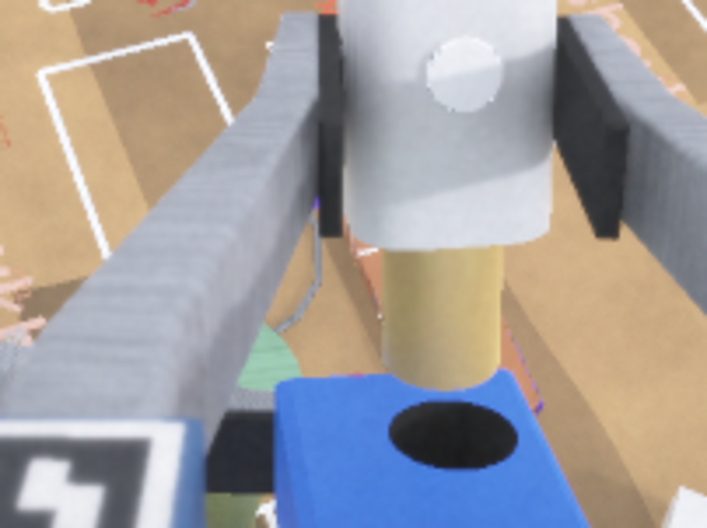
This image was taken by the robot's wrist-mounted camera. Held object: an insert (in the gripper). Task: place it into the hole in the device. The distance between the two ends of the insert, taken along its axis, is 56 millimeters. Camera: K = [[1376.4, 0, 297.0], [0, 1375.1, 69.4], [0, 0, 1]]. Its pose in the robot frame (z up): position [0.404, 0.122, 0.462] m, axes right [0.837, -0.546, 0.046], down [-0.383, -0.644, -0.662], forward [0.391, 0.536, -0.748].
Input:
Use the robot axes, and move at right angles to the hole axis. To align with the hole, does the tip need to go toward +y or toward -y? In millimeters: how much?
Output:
-y, 0.4 mm
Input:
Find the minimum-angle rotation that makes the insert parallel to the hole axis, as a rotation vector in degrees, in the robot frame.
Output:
[1, 1, -1]
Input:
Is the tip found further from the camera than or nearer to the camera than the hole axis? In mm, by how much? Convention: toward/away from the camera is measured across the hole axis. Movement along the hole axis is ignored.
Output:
nearer, 1.1 mm
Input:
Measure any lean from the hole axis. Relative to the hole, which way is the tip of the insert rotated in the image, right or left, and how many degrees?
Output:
Right, 1.7 degrees
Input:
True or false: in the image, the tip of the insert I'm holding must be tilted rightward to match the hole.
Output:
False
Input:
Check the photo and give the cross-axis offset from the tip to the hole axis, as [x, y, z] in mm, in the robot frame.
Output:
[2.1, -0.4, -0.4]
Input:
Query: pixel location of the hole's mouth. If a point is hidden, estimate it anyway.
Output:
[452, 433]
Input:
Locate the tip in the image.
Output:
[441, 362]
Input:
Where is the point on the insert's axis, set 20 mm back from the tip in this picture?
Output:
[442, 208]
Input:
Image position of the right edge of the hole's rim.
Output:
[518, 438]
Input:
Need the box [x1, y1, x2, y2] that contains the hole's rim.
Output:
[388, 399, 517, 470]
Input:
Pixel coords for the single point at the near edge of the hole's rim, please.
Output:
[451, 470]
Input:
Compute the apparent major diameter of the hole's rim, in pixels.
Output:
130 px
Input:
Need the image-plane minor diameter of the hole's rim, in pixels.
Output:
70 px
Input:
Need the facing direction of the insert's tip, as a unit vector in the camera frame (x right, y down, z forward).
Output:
[0.02, 0.96, 0.29]
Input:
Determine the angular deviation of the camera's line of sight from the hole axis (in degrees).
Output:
58.3°
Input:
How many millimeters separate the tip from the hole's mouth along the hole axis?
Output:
10.3 mm
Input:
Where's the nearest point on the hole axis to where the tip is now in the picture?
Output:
[456, 359]
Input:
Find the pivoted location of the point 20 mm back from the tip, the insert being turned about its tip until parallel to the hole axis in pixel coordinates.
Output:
[447, 208]
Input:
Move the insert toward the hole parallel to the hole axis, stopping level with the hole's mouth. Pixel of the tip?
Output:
[437, 437]
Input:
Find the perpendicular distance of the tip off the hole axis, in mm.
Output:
2.1 mm
